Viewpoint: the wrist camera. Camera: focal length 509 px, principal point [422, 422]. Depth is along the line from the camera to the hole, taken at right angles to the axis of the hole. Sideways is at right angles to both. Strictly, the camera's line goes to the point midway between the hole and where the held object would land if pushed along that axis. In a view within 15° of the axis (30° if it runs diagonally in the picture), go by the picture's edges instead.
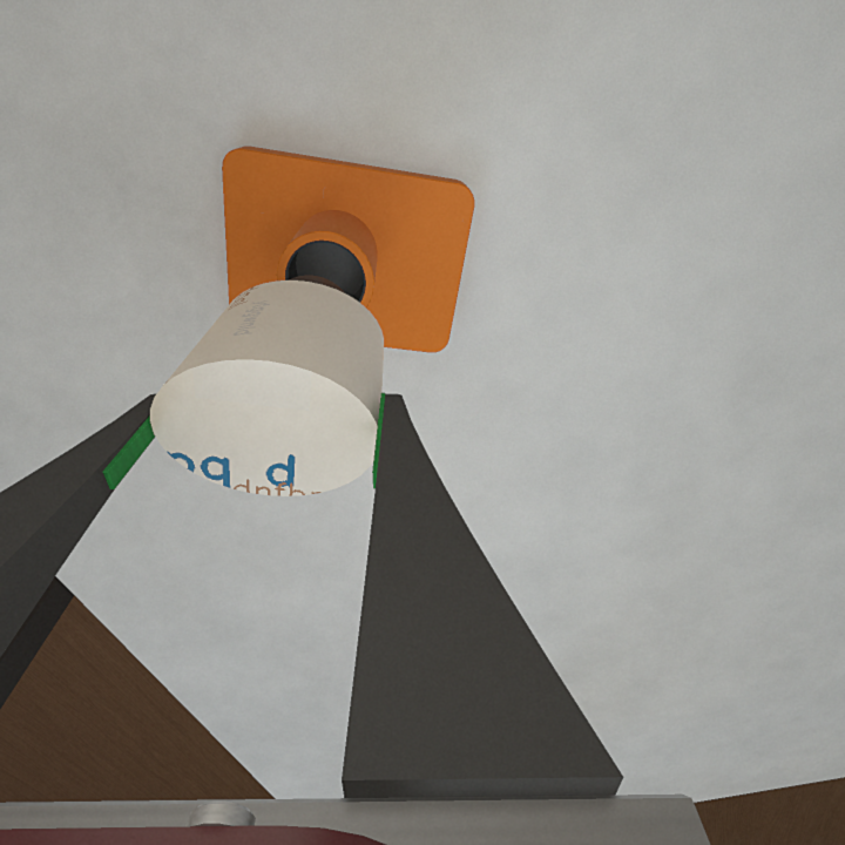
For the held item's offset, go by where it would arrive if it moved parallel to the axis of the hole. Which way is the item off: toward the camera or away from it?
Away from the camera, 3.0 mm.
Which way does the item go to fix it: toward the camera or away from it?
Toward the camera, 3.0 mm.
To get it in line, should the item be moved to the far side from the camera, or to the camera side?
To the camera side, 3.0 mm.
